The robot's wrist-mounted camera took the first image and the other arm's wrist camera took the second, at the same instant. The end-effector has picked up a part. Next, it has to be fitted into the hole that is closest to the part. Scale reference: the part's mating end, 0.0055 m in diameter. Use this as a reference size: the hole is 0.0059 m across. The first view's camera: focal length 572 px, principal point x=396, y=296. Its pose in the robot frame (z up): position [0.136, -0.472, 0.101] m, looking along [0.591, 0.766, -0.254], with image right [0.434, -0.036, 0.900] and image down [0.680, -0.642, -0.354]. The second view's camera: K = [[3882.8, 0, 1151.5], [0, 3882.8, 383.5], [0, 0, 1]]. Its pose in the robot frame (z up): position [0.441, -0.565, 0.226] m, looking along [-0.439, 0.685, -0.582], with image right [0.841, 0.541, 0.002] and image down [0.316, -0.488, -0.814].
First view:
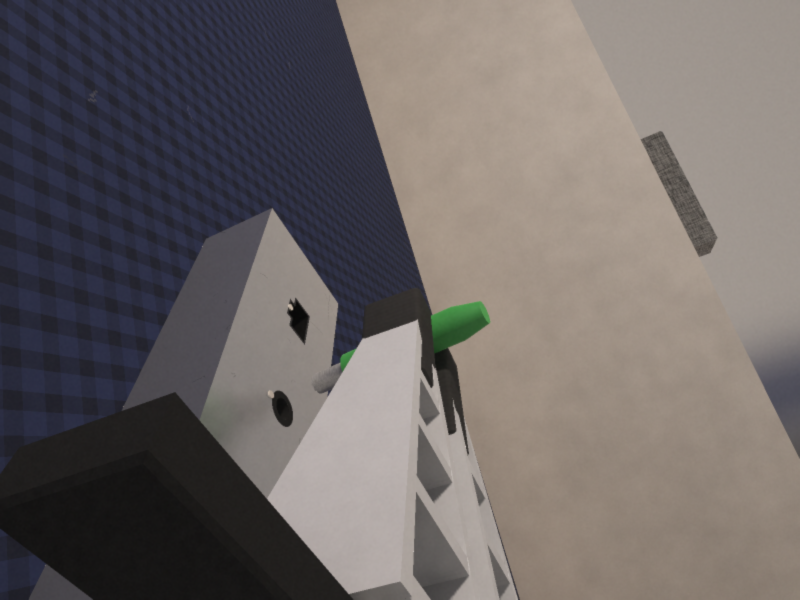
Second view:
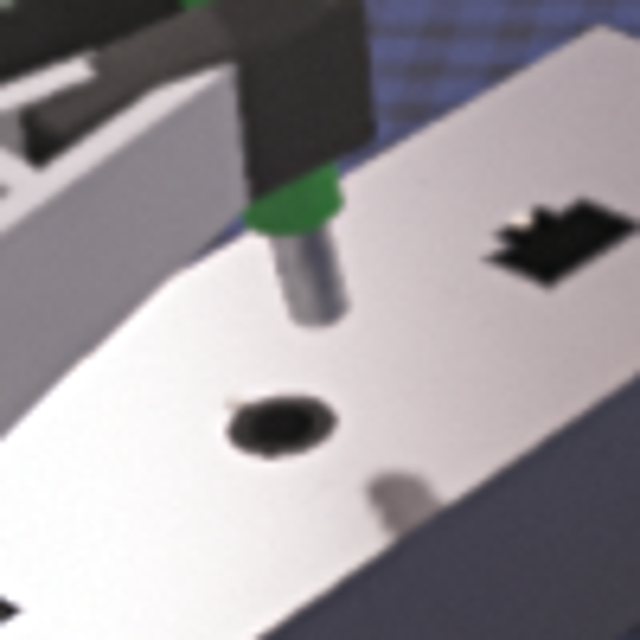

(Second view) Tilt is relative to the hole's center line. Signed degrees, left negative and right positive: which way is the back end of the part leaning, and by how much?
-5°
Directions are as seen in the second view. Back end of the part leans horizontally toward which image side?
Left
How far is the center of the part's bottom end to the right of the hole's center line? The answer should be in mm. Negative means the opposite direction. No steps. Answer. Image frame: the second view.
+5
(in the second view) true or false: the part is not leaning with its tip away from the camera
true
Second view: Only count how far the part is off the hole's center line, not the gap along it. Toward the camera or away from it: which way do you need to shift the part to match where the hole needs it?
Toward
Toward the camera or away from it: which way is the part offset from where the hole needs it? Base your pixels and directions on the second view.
Away
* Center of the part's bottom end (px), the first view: x=315, y=384
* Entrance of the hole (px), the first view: x=282, y=408
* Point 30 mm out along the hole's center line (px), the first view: x=386, y=371
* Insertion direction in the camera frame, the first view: [-0.90, 0.35, 0.25]
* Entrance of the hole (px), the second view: x=281, y=426
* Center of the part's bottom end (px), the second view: x=321, y=318
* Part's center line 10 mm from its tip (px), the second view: x=296, y=220
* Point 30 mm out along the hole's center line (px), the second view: x=234, y=132
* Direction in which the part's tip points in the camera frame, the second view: [0.10, 0.82, 0.56]
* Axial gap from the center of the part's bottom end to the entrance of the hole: 9 mm
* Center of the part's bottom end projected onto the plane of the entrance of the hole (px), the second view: x=334, y=399
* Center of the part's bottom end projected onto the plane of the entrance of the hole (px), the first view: x=287, y=395
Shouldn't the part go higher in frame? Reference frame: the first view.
No
